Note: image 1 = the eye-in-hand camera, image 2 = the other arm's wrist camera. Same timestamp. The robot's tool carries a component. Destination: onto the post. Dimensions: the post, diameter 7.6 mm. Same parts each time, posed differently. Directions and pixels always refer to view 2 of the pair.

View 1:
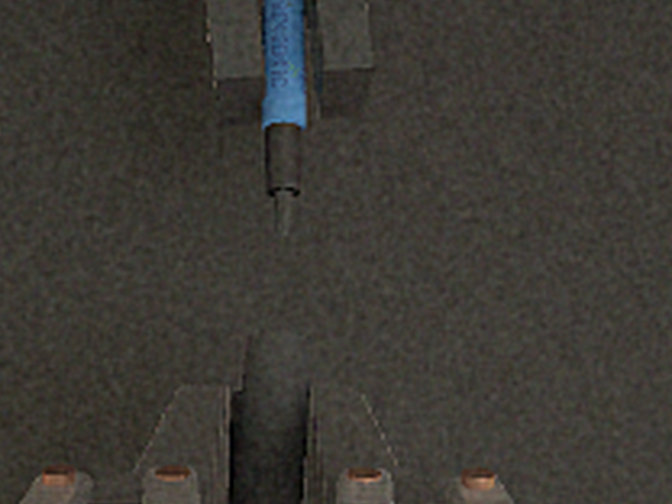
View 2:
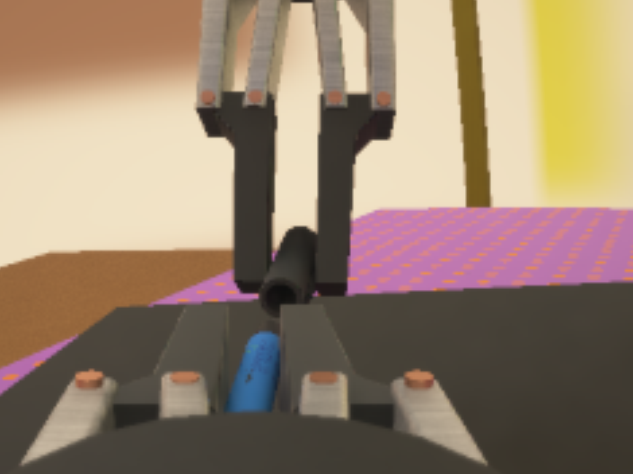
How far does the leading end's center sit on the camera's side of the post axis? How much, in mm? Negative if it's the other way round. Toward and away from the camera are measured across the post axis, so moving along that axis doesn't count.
1.4
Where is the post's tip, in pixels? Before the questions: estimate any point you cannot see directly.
(273, 322)

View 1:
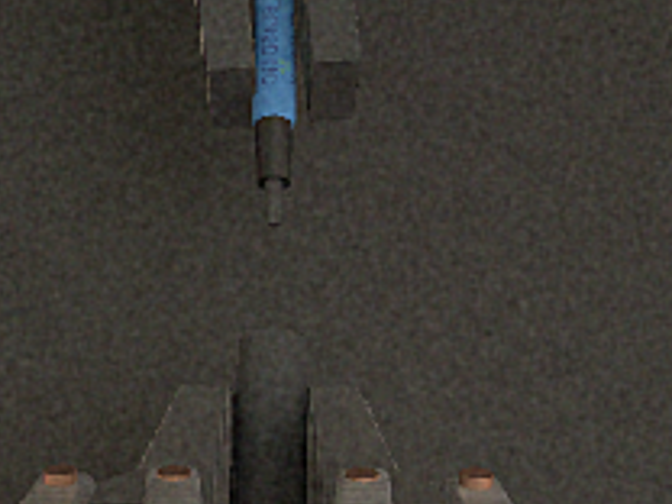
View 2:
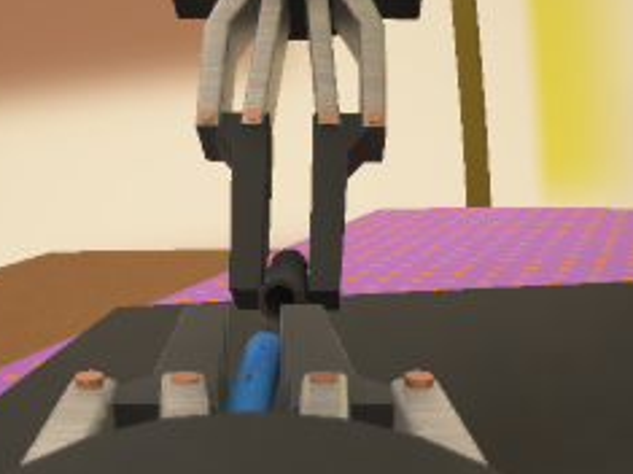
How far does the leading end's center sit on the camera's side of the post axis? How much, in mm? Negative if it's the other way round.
0.0
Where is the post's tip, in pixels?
(273, 322)
